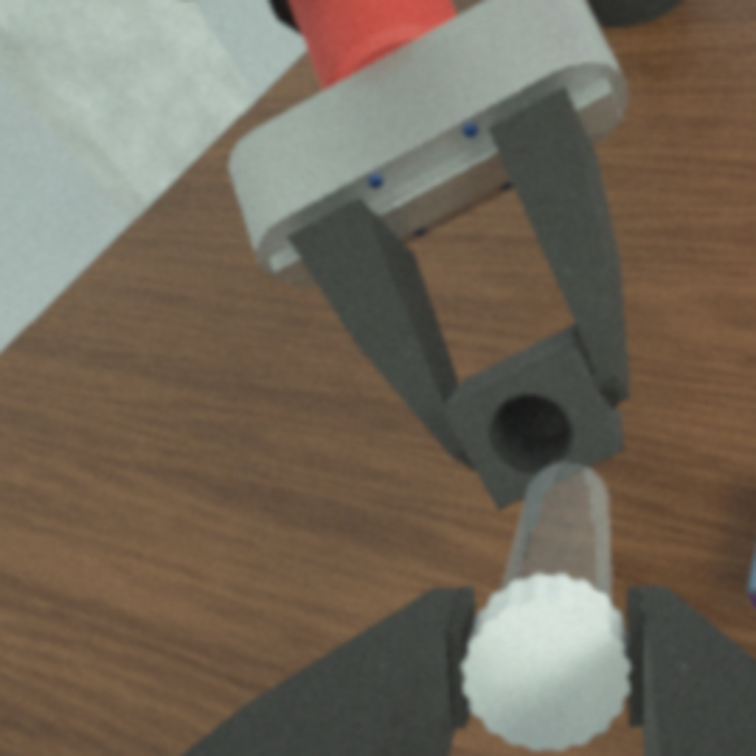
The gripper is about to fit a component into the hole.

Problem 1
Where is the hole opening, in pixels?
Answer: [530, 435]

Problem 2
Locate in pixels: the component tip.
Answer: [567, 501]

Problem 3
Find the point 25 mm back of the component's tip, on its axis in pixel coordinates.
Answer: [563, 534]

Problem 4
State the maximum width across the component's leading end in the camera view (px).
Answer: 74 px

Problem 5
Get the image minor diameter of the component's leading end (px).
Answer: 70 px

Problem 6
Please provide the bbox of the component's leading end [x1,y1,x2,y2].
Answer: [530, 465, 604, 536]

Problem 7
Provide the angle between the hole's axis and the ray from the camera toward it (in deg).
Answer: 15 deg

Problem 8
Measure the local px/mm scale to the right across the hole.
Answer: 3.6

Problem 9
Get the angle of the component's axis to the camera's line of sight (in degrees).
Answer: 18 deg

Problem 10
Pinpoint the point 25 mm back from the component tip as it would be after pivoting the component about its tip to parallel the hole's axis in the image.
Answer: [562, 537]

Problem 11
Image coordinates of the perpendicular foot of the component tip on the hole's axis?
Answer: [522, 461]

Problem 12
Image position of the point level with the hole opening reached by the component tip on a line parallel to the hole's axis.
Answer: [571, 471]

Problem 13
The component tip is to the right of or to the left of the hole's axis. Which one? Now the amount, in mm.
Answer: Right, 13.2 mm

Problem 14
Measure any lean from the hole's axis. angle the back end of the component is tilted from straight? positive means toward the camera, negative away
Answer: +2°

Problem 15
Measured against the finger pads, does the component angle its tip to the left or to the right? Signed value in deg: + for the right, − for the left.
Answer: -1

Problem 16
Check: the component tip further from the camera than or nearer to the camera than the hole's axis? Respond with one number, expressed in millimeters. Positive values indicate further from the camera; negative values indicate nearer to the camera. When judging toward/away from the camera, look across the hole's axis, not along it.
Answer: 7.8

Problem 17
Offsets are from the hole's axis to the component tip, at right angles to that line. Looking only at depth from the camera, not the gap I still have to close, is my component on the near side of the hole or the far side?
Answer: It's on the far side.

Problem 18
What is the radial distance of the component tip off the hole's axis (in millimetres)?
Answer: 15.3 mm
